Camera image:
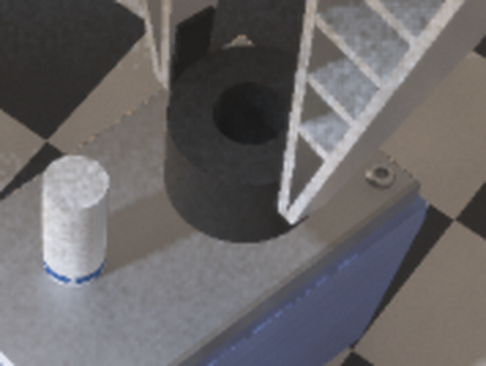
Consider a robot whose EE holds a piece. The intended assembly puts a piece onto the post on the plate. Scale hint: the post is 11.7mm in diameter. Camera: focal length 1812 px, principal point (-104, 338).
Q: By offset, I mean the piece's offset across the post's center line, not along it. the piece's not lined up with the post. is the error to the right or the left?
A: to the right
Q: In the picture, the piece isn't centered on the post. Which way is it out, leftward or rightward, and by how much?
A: Rightward, 29.1 mm
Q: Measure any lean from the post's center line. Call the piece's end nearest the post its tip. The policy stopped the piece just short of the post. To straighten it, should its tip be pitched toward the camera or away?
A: Its tip should be pitched toward the camera.
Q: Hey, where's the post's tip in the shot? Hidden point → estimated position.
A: (75, 182)
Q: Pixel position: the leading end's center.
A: (242, 175)
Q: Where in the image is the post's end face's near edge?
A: (72, 209)
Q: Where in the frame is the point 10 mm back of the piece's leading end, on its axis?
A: (246, 145)
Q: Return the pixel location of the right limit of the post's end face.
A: (108, 184)
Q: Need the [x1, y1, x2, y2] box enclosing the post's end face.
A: [42, 155, 108, 209]
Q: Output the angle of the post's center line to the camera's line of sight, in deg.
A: 36
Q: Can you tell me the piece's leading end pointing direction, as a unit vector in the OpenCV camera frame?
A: [0.11, 0.44, 0.89]
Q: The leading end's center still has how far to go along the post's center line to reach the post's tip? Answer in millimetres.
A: 1.4 mm
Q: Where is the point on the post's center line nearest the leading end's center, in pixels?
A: (75, 177)
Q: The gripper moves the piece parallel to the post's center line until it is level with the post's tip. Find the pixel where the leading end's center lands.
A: (242, 180)
